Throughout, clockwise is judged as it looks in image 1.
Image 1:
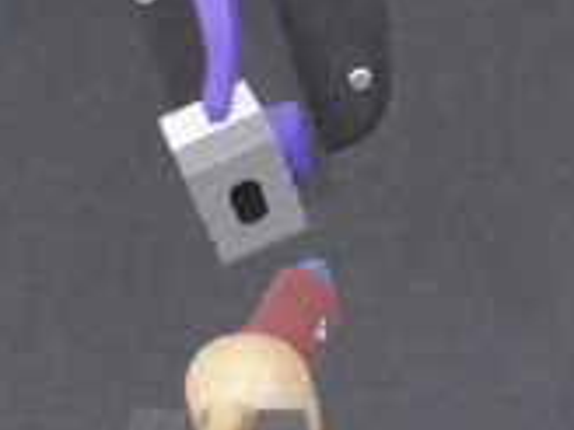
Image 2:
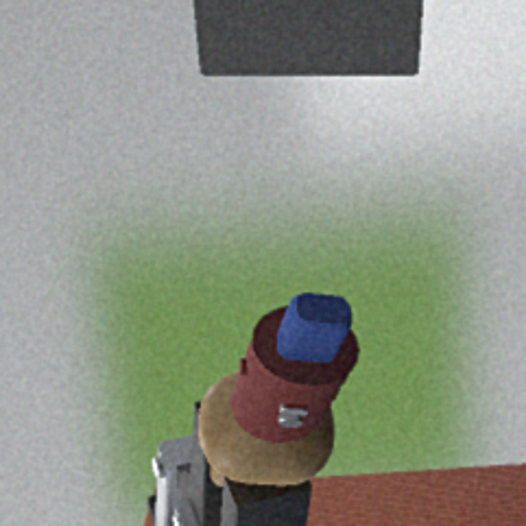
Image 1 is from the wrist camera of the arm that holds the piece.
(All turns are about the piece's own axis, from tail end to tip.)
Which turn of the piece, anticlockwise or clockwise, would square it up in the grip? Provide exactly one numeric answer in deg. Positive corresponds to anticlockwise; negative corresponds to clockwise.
-17
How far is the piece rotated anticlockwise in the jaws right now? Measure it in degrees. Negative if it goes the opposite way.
17
